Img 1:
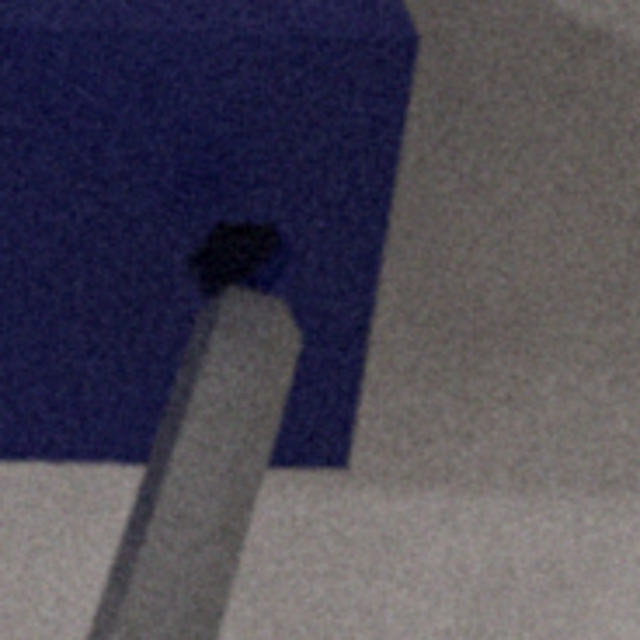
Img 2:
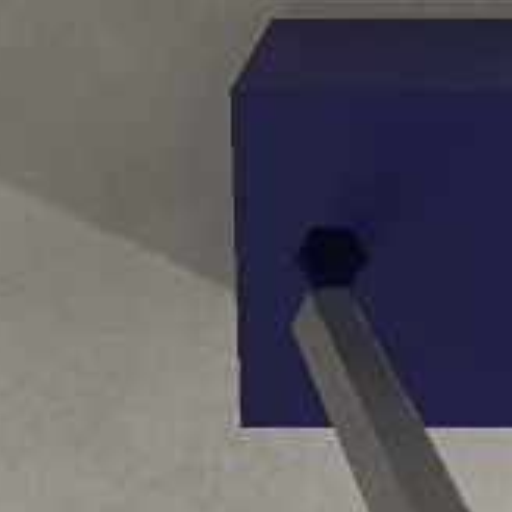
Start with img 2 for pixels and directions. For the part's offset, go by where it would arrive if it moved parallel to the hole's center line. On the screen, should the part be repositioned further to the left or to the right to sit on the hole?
It should be repositioned further to the left.
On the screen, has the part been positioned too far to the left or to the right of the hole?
It has been positioned too far to the right.
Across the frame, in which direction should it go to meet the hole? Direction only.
left
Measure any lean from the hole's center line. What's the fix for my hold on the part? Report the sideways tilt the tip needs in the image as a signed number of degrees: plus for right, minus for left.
16.8°
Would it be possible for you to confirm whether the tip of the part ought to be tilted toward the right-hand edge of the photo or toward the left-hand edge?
It ought to be tilted toward the right-hand edge.
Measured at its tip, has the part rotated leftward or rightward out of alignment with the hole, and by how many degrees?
Leftward, 16.8°
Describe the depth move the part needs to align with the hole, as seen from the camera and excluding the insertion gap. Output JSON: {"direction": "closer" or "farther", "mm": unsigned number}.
{"direction": "closer", "mm": 1.3}
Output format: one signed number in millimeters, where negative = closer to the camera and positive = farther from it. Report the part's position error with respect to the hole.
1.3
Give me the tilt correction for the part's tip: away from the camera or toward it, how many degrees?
Toward the camera, 12.4°
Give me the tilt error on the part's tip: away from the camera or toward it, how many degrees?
Away from the camera, 12.4°
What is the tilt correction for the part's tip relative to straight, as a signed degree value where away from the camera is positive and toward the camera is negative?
-12.4°
